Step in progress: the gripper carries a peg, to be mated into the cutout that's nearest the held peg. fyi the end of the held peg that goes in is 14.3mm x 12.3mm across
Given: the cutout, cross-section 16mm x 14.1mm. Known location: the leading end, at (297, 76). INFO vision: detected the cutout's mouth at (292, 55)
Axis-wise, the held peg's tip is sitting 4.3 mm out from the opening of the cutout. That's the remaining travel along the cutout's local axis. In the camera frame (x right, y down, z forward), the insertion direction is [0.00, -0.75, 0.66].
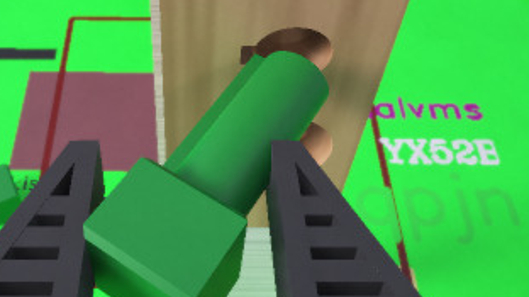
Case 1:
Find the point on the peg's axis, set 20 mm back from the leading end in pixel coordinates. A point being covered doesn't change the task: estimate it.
(236, 158)

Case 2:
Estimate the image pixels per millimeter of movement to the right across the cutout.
5.8

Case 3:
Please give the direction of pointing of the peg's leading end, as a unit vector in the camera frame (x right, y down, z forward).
[0.56, -0.61, 0.56]

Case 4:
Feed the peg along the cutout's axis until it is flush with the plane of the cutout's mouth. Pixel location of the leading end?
(294, 57)

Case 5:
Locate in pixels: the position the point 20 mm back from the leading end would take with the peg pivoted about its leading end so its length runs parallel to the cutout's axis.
(312, 179)

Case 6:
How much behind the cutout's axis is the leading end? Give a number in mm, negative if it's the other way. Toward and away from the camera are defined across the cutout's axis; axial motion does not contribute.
0.8

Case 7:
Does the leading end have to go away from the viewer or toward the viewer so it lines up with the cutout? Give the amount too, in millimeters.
toward, 0.8 mm

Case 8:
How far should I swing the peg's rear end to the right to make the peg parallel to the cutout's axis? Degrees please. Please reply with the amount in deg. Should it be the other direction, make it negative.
33

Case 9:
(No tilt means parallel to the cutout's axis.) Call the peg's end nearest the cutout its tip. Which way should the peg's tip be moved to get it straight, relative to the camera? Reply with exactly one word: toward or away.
toward

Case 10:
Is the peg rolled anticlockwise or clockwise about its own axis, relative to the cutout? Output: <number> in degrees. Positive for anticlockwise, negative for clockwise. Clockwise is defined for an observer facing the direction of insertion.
0

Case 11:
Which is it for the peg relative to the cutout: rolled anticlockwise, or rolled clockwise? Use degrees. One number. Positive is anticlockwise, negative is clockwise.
0
